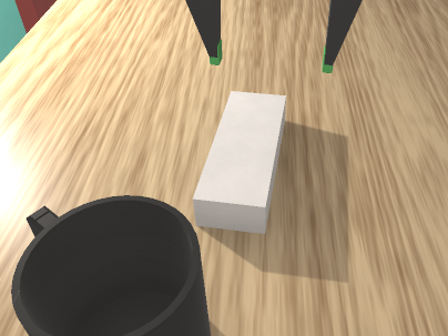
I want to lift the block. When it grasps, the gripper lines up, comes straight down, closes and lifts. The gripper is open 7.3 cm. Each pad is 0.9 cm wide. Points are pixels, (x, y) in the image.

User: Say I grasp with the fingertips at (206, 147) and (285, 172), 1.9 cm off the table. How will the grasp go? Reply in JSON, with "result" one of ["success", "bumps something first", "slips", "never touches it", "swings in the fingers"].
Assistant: {"result": "success"}
